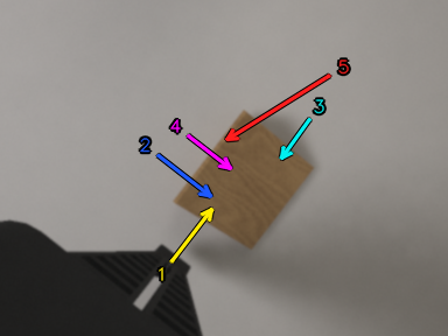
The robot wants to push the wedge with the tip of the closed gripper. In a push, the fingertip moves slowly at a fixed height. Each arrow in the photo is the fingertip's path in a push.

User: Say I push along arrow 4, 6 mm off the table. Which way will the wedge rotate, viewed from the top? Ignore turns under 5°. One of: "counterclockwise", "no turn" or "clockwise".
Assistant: no turn
